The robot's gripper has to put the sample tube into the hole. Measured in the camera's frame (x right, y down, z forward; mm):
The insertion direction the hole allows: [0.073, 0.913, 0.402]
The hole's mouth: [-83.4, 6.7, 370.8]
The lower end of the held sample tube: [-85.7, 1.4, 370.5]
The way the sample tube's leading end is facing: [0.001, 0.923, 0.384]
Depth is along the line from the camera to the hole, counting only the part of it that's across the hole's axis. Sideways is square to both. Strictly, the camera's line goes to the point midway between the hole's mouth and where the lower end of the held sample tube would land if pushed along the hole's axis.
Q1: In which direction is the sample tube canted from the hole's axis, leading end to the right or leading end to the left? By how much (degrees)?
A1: Left, 4°

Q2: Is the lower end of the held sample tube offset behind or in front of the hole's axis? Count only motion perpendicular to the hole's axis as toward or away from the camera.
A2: Behind

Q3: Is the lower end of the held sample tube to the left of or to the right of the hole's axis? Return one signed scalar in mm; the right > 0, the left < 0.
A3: -1.4
